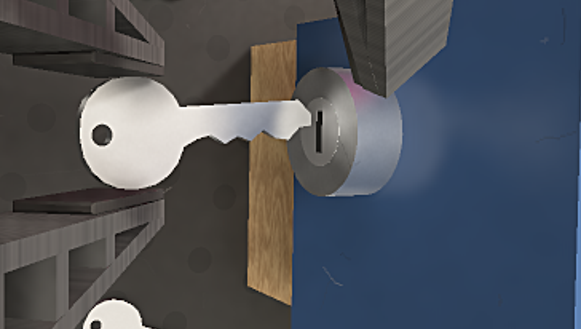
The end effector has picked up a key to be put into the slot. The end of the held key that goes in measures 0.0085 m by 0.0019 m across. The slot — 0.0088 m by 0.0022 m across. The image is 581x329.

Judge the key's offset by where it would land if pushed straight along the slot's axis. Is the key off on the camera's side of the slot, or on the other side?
the other side
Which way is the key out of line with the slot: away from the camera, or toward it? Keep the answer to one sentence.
It is out of line away from the camera.
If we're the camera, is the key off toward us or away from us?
away from us
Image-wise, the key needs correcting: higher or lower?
Lower
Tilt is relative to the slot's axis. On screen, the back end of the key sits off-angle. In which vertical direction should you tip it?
Up
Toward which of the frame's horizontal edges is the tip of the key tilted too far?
Toward the top edge
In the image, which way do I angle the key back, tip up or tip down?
Tip down
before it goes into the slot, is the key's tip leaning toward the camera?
no
